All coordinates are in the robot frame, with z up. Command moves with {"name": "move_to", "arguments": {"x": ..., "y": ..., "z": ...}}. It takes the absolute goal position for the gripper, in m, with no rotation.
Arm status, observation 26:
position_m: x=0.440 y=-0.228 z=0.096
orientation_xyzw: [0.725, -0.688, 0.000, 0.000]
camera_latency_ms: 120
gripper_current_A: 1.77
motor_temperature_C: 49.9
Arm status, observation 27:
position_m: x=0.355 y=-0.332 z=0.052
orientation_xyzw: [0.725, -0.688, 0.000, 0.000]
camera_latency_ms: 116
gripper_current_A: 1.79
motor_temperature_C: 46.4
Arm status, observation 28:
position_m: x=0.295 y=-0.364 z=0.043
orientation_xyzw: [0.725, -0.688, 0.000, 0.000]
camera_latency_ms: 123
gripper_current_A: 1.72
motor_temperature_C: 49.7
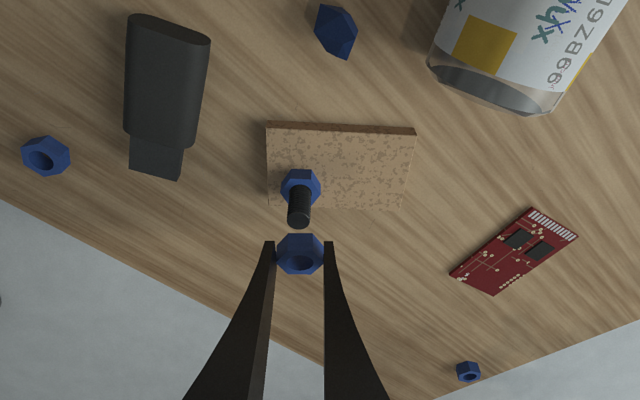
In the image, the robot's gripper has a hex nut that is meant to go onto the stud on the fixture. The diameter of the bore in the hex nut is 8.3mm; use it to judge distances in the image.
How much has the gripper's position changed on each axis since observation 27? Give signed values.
x=-0.060 y=-0.032 z=-0.009
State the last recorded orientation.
[0.725, -0.688, 0.000, 0.000]
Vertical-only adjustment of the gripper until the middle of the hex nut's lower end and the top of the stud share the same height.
{"name": "move_to", "arguments": {"x": 0.295, "y": -0.364, "z": 0.035}}
